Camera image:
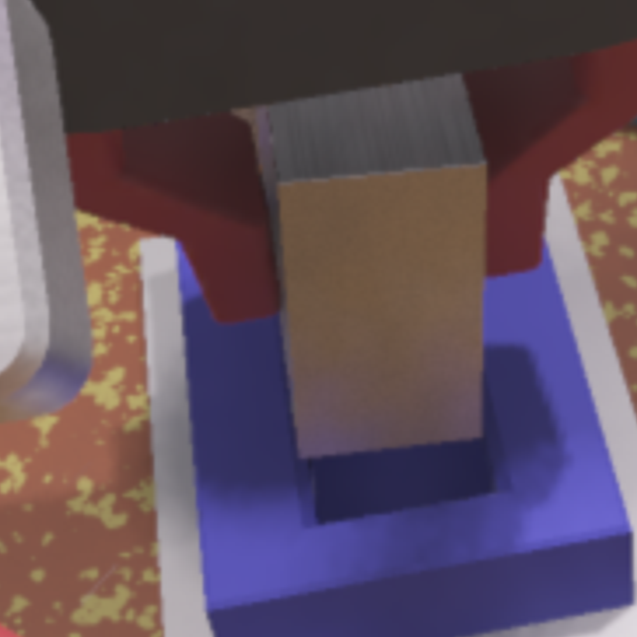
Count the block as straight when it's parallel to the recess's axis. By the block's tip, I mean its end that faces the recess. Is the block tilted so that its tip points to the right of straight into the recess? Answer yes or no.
no

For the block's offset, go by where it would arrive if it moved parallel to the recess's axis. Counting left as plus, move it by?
-1.1 mm

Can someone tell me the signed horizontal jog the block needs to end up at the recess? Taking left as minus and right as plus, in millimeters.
+1.1 mm

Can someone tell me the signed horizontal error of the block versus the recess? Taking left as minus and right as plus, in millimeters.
-1.1 mm
